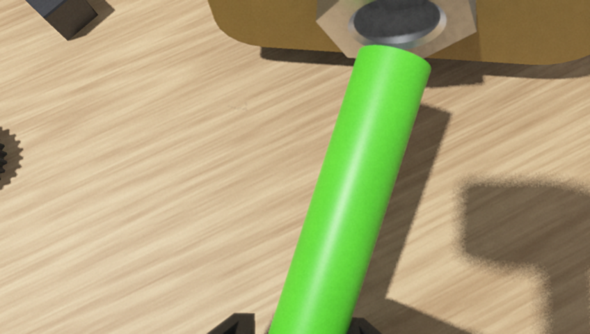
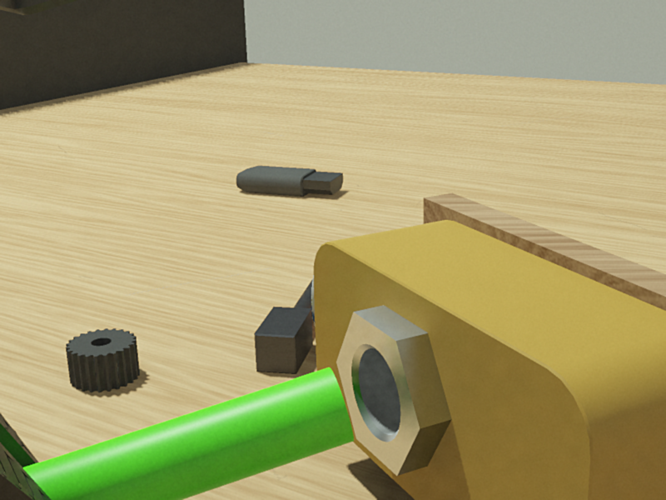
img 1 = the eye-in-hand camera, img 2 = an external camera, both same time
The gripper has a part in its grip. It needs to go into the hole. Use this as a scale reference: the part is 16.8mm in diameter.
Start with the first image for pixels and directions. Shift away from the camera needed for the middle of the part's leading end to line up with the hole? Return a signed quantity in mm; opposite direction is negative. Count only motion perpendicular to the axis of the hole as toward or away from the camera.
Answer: -0.6
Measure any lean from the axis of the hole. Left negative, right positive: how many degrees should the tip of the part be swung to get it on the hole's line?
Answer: -15.7°
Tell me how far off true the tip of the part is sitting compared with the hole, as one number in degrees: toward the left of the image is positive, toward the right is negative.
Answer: -15.7°
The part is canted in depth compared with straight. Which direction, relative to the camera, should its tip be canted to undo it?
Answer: Away from the camera
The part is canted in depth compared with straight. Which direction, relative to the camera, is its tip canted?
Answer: Toward the camera
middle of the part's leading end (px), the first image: (393, 61)
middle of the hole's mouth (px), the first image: (395, 26)
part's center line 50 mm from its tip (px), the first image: (327, 269)
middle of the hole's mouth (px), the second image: (374, 392)
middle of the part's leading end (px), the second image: (340, 404)
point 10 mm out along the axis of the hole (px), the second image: (334, 403)
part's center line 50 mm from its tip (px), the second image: (117, 479)
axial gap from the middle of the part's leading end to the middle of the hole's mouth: 8.5 mm
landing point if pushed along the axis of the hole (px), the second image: (374, 395)
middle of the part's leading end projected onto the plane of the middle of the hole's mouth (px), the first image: (394, 27)
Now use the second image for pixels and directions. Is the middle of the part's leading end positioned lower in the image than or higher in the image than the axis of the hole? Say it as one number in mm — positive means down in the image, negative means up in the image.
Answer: 0.5
